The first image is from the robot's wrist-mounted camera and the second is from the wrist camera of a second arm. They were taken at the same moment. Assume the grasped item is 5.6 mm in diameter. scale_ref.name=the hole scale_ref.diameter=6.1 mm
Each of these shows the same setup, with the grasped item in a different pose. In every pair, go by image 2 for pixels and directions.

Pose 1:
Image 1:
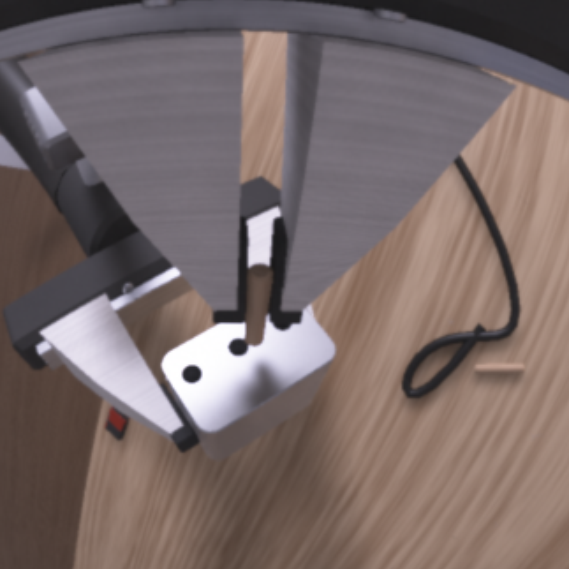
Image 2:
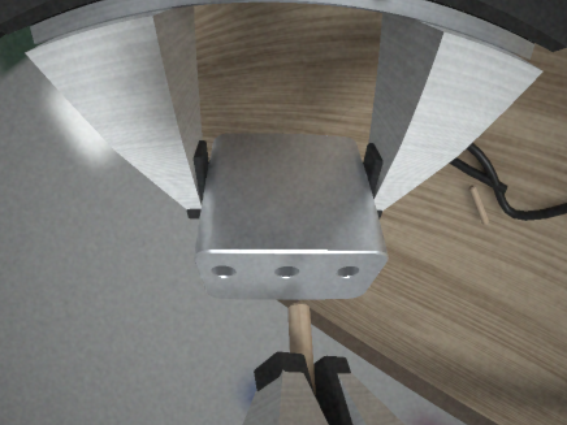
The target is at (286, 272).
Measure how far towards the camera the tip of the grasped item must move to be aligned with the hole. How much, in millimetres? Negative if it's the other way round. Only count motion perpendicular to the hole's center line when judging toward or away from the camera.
3.8
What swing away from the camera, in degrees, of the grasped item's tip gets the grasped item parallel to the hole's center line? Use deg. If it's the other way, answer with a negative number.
0
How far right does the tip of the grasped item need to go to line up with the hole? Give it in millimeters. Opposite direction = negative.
-2.6
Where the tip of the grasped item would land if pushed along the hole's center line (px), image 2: (297, 278)

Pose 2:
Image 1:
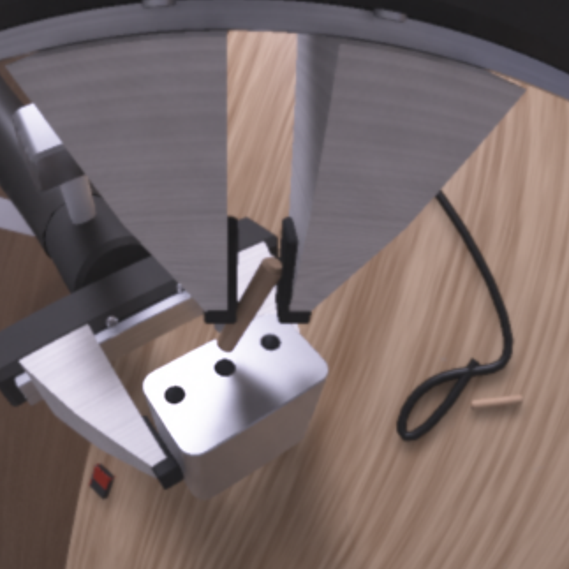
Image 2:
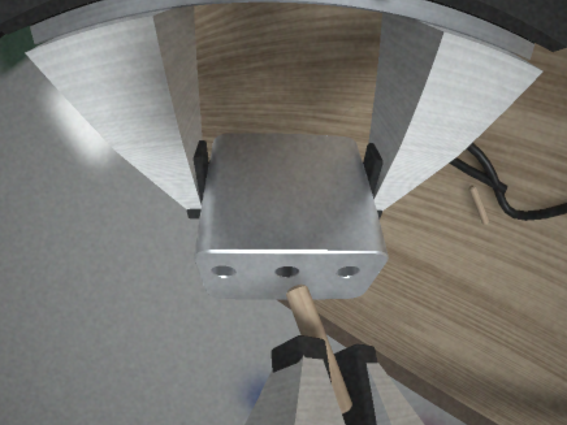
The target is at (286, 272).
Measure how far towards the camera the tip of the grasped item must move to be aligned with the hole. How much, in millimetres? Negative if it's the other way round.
-2.5
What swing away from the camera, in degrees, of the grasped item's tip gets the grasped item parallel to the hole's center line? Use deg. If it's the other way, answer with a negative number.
12
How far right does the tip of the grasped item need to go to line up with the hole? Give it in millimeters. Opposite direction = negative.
-2.0
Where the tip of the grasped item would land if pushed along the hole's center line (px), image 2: (294, 267)

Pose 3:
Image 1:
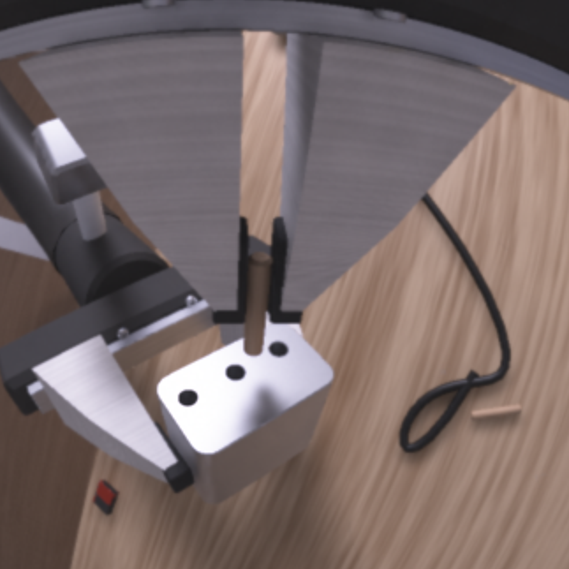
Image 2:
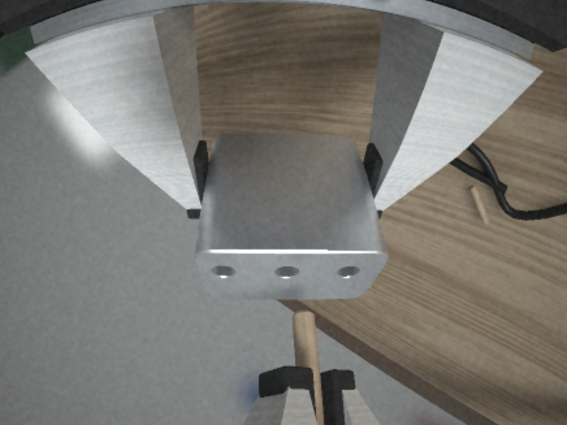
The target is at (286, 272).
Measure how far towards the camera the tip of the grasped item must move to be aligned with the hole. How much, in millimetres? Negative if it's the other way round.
3.2
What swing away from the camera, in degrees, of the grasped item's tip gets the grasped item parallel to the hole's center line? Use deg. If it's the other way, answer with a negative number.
-2
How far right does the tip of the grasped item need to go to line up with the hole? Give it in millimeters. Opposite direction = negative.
-3.6
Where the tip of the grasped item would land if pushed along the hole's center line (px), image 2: (300, 277)

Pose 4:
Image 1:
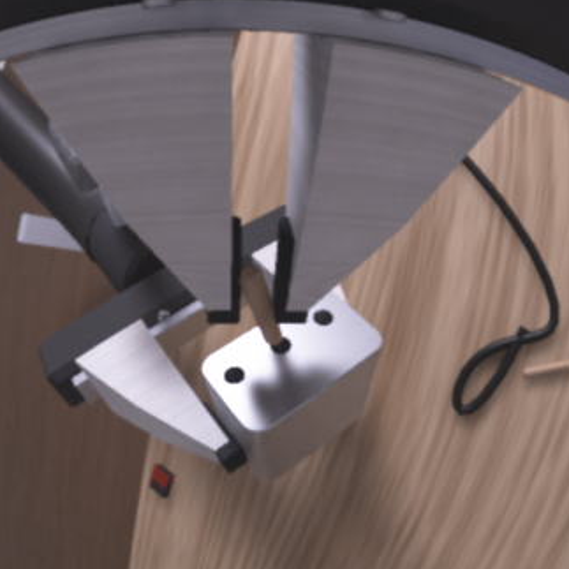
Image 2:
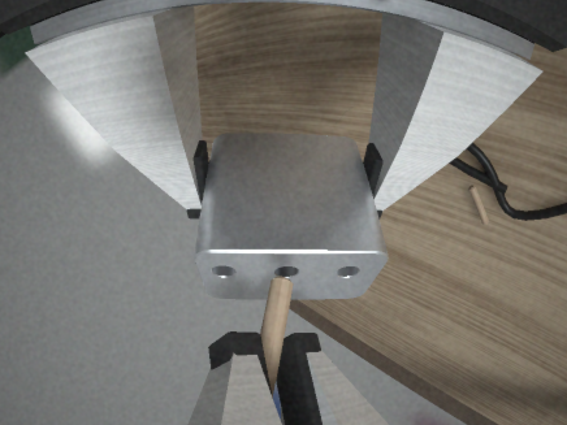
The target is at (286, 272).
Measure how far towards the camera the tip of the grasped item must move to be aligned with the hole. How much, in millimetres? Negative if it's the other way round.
-1.7
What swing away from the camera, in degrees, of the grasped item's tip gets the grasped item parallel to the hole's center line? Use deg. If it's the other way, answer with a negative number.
3
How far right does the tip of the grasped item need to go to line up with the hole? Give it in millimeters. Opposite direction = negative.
1.1
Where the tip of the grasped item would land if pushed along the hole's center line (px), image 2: (282, 269)

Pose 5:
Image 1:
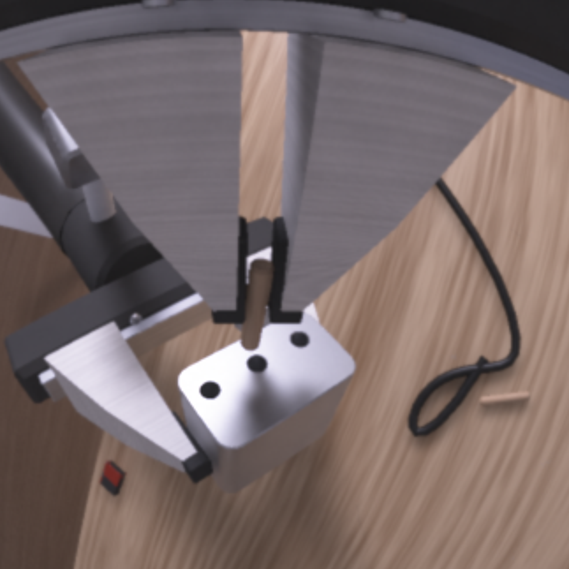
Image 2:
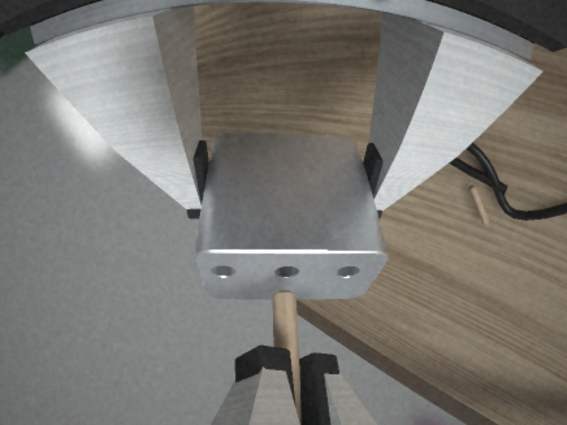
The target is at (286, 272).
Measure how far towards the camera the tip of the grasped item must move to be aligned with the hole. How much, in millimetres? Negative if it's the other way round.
-2.8
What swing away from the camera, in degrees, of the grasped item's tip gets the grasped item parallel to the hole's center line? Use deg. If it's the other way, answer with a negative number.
3
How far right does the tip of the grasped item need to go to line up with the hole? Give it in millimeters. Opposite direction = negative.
0.9
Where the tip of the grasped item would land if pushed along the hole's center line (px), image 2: (283, 267)

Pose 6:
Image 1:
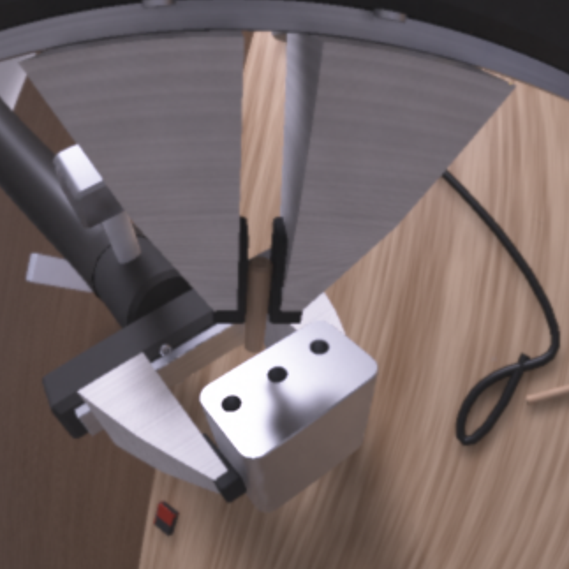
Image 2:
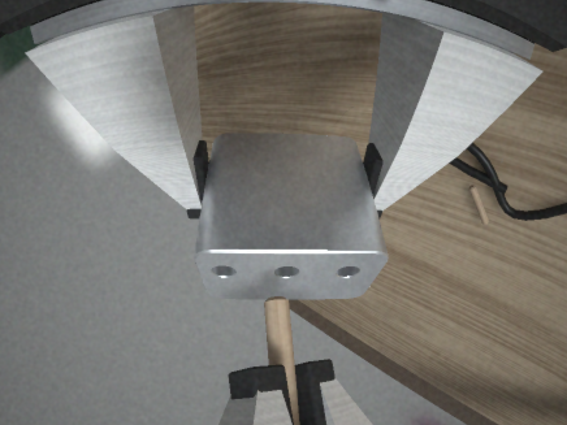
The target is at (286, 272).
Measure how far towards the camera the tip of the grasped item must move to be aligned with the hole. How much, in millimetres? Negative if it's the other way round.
-6.0
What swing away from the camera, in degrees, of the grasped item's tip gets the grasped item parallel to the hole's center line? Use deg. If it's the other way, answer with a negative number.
11
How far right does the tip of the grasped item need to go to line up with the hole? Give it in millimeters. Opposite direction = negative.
2.8
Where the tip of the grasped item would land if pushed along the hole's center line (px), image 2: (275, 261)
